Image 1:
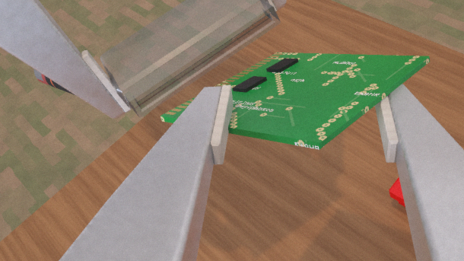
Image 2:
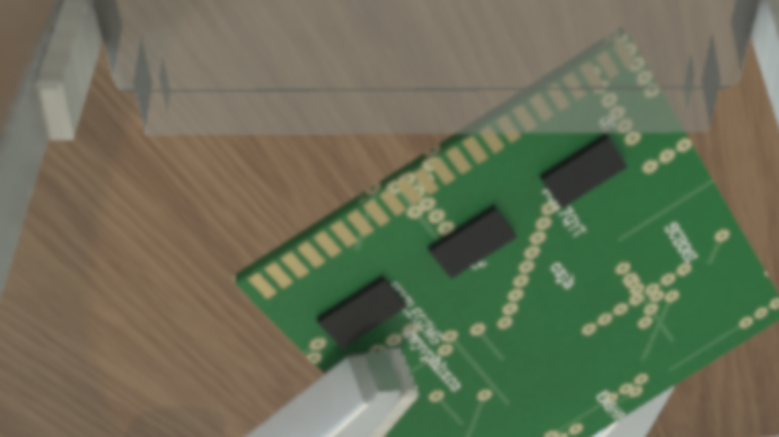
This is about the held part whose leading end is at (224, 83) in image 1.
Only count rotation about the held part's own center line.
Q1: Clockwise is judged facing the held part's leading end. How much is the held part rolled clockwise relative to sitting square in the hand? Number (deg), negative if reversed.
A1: 17.4
